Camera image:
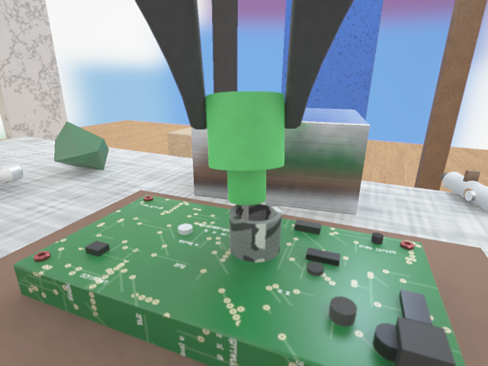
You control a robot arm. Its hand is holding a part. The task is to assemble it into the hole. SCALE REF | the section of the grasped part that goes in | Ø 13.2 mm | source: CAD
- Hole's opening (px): (255, 211)
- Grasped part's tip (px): (247, 200)
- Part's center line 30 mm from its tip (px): (245, 111)
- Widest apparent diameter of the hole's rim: 41 px
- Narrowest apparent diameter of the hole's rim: 17 px
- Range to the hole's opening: 9.6 cm
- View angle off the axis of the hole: 65°
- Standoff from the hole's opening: 1.1 mm
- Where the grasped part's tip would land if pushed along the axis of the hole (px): (247, 203)
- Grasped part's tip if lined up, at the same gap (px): (255, 208)

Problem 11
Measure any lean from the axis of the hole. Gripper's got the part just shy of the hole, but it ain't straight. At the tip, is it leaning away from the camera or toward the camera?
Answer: Toward

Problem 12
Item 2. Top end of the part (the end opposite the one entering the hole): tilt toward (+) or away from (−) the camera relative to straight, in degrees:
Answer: -8°

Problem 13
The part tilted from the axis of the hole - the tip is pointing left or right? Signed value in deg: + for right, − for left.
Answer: 2

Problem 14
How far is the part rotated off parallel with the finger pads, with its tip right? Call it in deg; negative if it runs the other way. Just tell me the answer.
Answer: 1

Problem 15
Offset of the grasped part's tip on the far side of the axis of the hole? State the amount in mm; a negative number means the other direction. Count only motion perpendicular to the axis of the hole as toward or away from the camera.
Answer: 6.9

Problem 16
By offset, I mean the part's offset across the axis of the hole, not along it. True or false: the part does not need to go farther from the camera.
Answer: True
